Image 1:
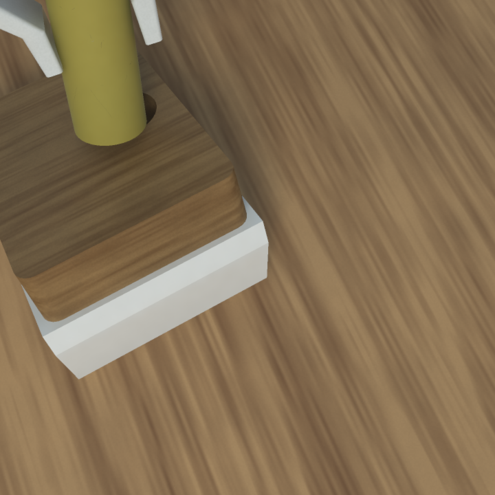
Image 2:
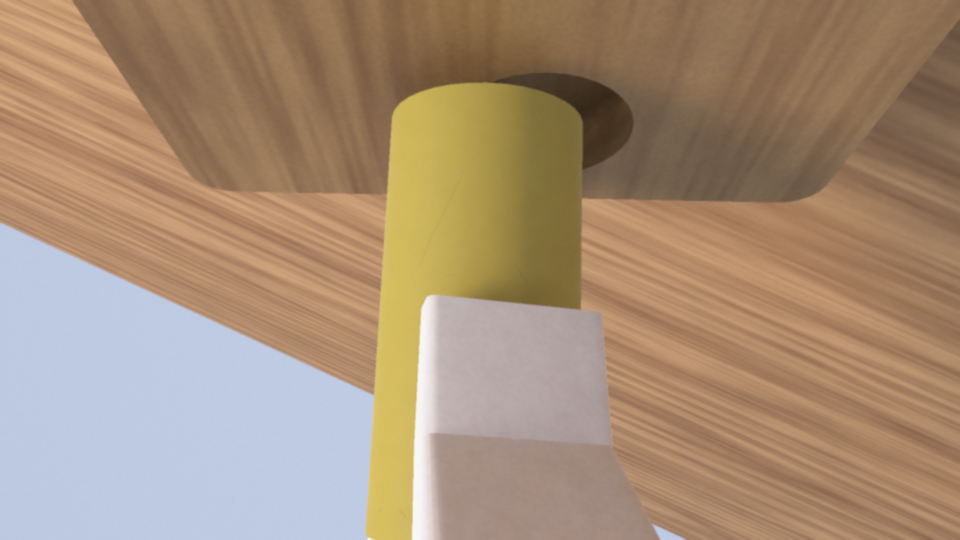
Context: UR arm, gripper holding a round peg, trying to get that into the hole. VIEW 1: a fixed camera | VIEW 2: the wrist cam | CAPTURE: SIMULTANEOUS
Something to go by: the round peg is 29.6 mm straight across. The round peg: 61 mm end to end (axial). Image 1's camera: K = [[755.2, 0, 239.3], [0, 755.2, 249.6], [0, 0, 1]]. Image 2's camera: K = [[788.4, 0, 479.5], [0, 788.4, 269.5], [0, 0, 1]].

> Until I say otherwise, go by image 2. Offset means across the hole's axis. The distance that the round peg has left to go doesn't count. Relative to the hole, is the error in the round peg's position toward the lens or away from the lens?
Toward the lens
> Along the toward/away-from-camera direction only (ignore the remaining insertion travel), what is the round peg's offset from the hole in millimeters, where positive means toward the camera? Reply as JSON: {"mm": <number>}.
{"mm": 8}
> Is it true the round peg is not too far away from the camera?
Yes
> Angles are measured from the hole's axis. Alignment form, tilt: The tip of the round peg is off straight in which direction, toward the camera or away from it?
The tip is off straight by 11° toward the camera.
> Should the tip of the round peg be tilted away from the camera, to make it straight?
Yes
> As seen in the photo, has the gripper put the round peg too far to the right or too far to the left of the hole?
It has put it too far to the left.
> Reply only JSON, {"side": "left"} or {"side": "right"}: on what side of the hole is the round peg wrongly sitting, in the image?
{"side": "left"}
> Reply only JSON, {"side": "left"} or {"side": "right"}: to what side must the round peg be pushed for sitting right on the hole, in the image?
{"side": "right"}
